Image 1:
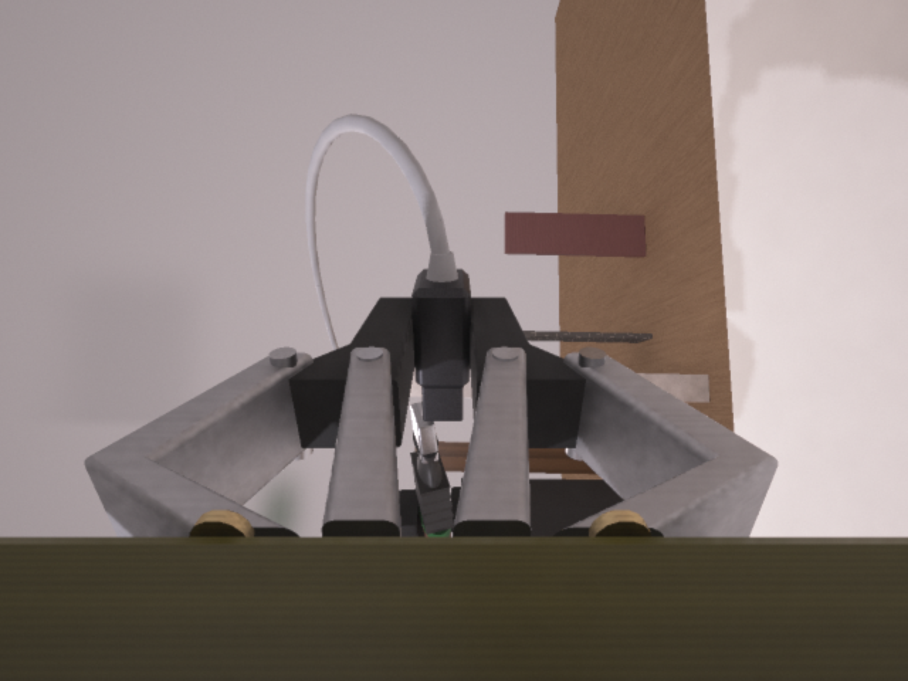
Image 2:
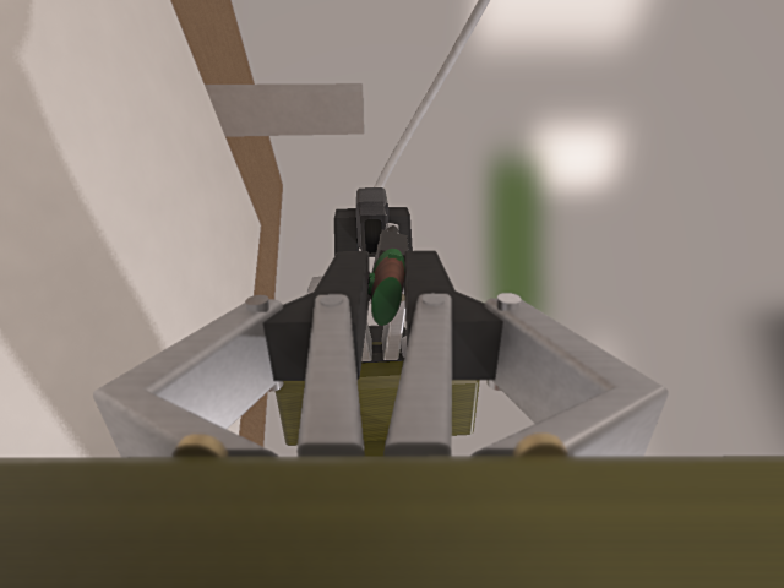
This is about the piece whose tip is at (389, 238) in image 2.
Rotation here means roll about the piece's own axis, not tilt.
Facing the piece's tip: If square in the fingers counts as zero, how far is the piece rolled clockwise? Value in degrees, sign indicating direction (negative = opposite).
-14
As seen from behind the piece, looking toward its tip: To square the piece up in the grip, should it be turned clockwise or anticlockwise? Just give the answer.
anticlockwise
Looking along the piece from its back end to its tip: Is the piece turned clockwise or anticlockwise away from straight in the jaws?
clockwise
